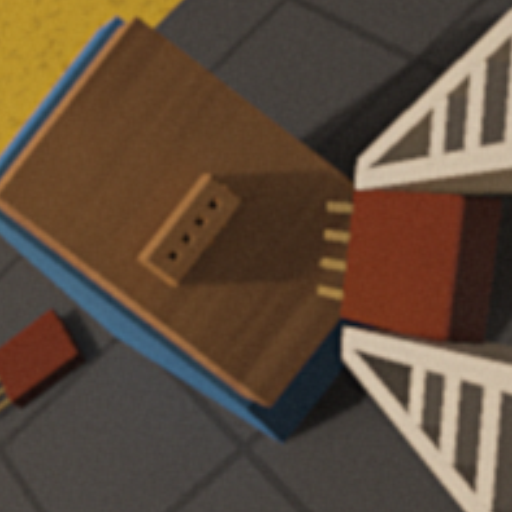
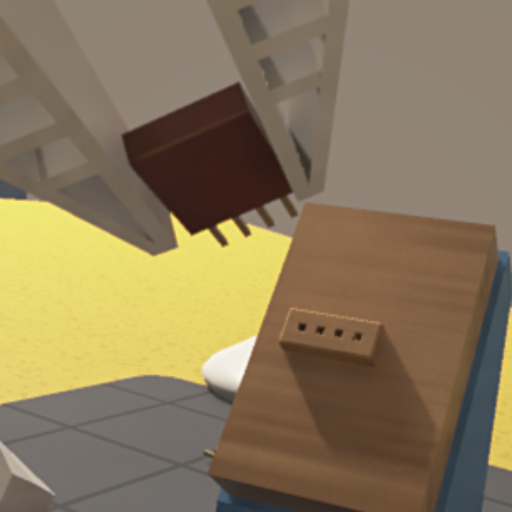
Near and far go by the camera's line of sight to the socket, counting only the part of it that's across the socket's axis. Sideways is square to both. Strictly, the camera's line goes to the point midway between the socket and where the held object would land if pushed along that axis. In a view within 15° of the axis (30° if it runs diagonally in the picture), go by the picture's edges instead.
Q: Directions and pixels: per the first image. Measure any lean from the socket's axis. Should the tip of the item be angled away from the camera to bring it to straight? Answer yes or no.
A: yes

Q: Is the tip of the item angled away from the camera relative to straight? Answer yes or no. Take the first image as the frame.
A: no

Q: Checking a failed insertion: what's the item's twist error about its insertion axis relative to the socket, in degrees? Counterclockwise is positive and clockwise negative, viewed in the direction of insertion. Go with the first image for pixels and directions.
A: 33.5°

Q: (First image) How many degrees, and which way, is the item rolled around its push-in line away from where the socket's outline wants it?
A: 33.5° counterclockwise.

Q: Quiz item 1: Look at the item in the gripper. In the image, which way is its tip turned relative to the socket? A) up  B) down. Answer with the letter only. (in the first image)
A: A

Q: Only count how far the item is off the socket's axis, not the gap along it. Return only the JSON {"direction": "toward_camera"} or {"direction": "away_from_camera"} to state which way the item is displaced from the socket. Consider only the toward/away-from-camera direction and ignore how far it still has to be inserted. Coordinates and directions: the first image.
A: {"direction": "away_from_camera"}

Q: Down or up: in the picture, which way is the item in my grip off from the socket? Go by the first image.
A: down
